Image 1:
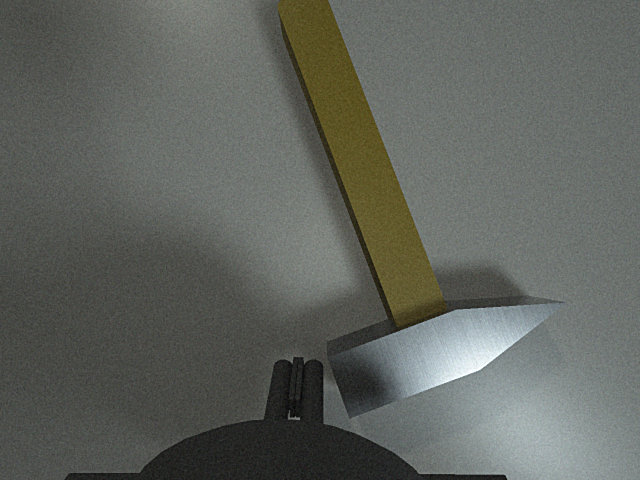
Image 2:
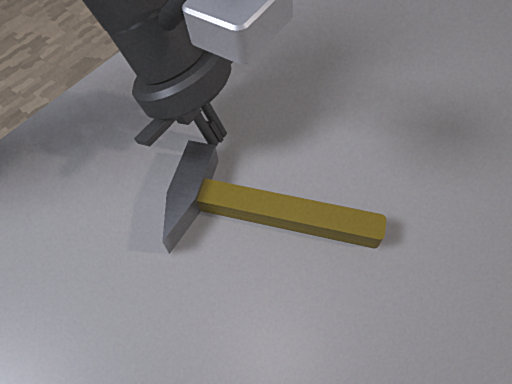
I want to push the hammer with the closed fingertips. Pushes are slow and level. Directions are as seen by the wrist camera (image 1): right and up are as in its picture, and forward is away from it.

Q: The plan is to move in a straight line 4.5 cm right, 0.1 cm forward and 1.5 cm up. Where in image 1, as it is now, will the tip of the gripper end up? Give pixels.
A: (404, 329)

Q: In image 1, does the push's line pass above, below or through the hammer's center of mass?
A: Through it

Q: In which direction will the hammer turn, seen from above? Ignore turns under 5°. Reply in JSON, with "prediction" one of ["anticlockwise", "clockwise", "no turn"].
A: {"prediction": "no turn"}
